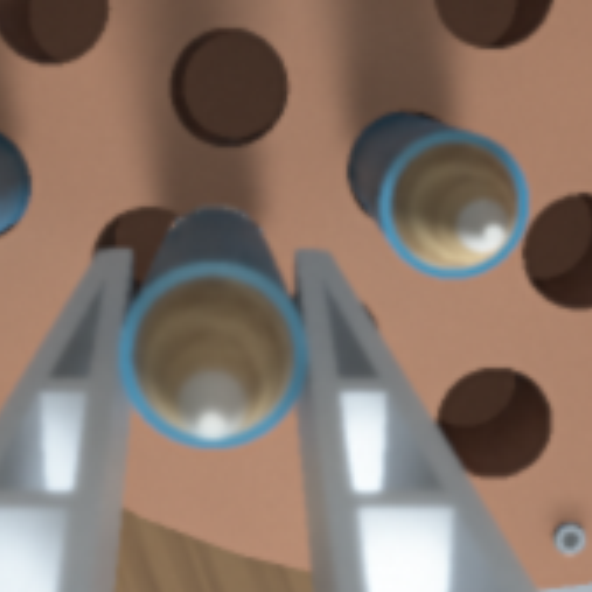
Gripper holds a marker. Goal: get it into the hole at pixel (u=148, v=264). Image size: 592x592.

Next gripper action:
Tilt the marker's back end 2° to the left, pivoting on its leading end. Shift the marker 9.4 mm to the left and 1.3 mm toward the bottom of the picture. Then slide it straight in.
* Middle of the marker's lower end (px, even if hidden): [215, 258]
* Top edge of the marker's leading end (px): [215, 211]
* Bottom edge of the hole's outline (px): [149, 321]
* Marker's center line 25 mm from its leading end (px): [214, 277]
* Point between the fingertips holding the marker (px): [213, 307]
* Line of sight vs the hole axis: 9°
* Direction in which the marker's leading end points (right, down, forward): [0.00, -0.14, 0.99]
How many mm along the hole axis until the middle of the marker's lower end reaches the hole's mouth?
Can't tell exactly from nearly end-on: roughly 0 to 9 mm. A look from the side would settle it.
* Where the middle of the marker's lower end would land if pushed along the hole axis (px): [216, 255]
